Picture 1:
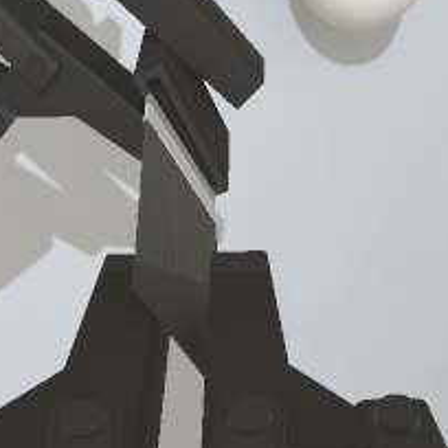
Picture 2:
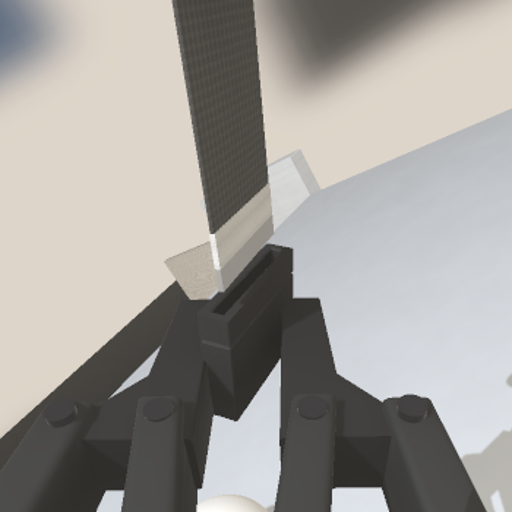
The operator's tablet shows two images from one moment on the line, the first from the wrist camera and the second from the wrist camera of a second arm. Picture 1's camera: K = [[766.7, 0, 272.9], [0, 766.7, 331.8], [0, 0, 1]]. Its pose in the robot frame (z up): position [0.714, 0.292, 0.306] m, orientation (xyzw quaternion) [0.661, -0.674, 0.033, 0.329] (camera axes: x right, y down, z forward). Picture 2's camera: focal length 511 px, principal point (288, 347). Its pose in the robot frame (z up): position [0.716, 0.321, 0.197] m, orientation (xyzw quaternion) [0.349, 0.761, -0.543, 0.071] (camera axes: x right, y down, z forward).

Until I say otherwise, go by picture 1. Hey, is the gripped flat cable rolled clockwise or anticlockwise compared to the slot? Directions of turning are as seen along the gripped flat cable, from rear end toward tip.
anticlockwise
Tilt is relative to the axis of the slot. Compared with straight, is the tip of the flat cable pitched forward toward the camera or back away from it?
The tip is pitched back away from the camera.
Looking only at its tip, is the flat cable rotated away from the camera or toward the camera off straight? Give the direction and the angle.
Away from the camera, 2.0°
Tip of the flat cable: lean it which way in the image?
Right
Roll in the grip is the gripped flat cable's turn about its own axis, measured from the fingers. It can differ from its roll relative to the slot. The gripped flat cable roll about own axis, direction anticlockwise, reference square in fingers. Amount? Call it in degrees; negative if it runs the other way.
25.8
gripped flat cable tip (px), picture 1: (181, 147)
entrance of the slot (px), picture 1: (183, 137)
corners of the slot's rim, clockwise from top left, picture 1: (146, 82), (157, 77), (216, 186), (206, 190)
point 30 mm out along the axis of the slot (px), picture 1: (172, 228)
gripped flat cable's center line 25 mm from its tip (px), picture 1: (182, 221)
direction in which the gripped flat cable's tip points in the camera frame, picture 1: [-0.09, -0.65, 0.76]
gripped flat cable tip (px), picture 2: (248, 259)
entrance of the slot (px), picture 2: (249, 278)
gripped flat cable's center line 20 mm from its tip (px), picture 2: (234, 143)
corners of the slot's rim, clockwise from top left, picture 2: (271, 248), (281, 250), (223, 314), (211, 310)
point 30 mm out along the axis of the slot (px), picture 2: (239, 99)
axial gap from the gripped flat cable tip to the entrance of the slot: 4 mm
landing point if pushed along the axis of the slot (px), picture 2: (249, 278)
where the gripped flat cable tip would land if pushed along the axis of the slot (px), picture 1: (183, 137)
